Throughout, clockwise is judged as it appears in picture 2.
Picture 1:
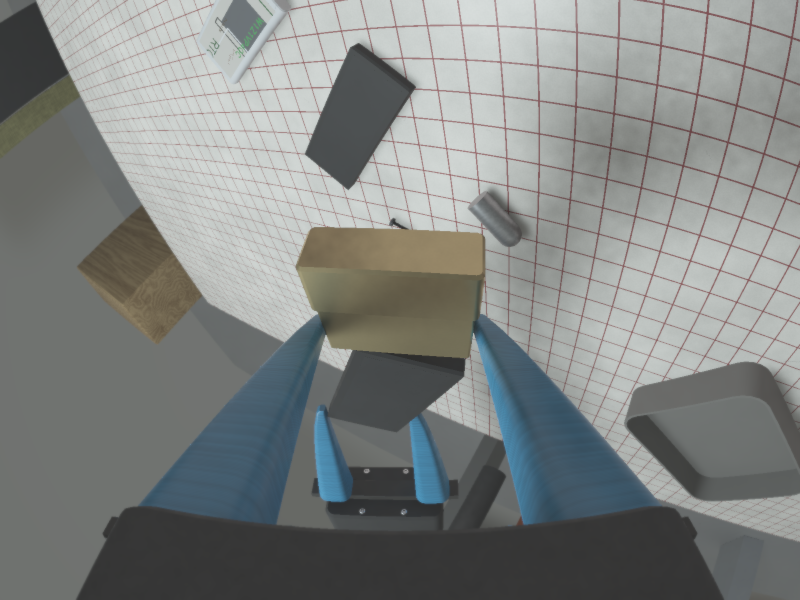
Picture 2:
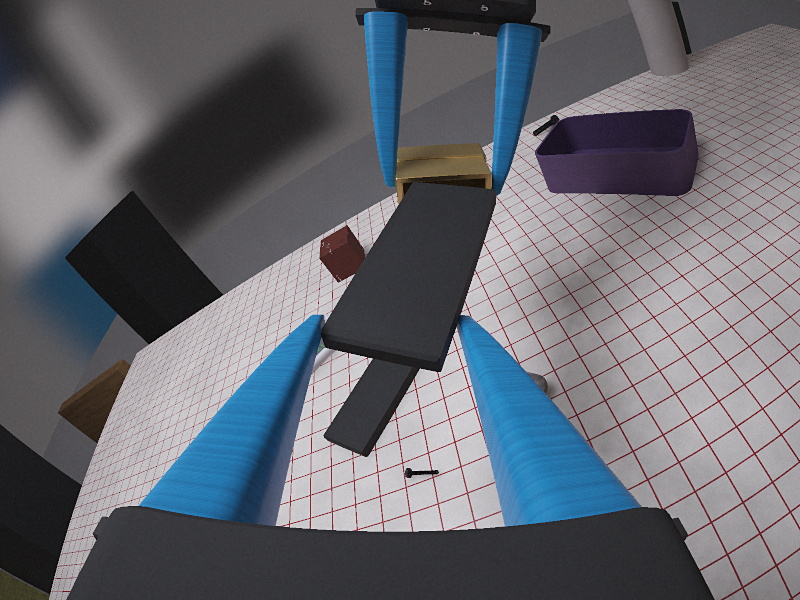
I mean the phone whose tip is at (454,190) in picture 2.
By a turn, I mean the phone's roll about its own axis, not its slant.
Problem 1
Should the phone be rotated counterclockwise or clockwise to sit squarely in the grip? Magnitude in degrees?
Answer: 8 degrees clockwise

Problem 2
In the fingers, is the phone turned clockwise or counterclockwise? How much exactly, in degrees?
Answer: 8 degrees counterclockwise
